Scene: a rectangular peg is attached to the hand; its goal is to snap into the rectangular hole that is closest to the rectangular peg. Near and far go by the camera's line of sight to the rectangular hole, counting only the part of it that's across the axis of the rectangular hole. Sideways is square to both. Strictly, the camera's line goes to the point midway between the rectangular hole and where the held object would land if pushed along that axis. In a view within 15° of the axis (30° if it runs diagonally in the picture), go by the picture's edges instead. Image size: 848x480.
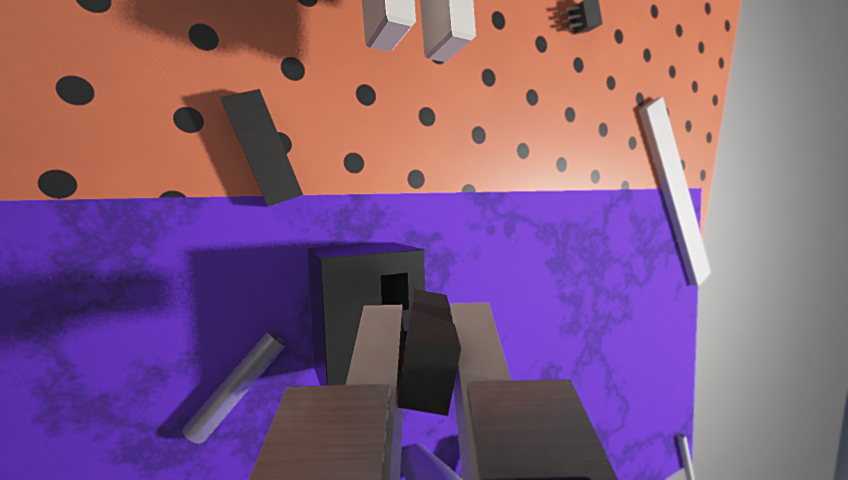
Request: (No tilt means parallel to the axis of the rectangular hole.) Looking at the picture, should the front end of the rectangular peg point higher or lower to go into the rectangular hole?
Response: lower
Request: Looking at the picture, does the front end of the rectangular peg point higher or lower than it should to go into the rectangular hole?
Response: higher
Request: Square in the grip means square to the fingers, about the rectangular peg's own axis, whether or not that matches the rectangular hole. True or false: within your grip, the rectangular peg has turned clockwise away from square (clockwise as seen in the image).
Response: True
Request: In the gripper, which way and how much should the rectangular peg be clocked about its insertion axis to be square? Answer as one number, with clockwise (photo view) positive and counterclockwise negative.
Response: -12°
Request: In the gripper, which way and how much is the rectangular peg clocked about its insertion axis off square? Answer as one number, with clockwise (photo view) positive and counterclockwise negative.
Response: 12°
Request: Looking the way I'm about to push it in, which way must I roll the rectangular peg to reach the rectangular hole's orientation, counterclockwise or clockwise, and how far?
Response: Counterclockwise, 12°.
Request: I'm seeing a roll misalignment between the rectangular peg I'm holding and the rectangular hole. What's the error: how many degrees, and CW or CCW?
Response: 12° CW
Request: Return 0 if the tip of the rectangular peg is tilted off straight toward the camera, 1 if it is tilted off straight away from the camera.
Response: 1
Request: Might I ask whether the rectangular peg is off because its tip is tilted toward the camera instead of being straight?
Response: No
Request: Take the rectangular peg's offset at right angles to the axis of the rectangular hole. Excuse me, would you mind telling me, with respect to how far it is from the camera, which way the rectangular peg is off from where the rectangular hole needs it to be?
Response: Too far from the camera
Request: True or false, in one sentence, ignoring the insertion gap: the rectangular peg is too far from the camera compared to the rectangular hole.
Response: True, it is too far from the camera.
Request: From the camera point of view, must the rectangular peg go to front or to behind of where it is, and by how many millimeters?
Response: To front, 2 mm
